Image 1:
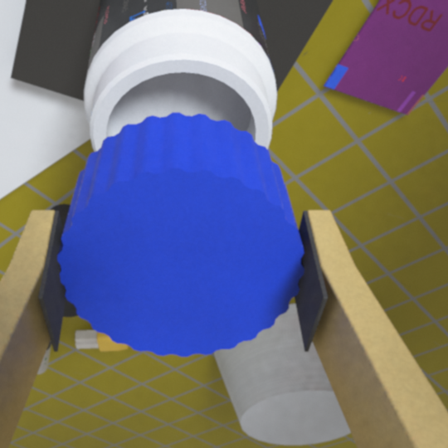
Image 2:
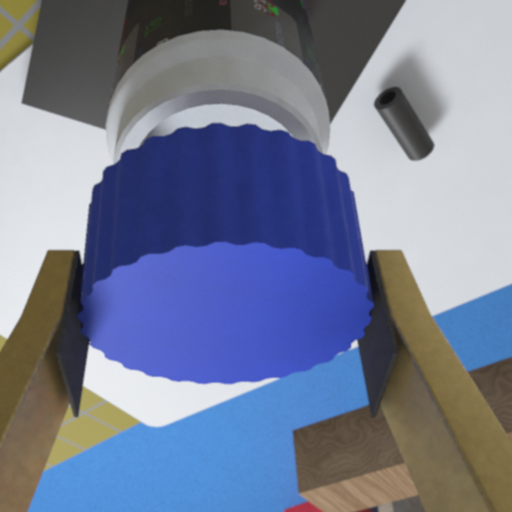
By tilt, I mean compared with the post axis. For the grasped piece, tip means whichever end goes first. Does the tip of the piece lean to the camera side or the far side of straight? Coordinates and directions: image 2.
It leans to the camera side, by 10.4°.

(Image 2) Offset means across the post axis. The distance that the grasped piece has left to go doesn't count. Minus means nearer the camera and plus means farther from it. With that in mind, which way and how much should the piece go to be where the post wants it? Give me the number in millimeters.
+6.7 mm

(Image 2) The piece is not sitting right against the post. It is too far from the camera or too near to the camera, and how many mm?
Too near to the camera, by 6.7 mm.
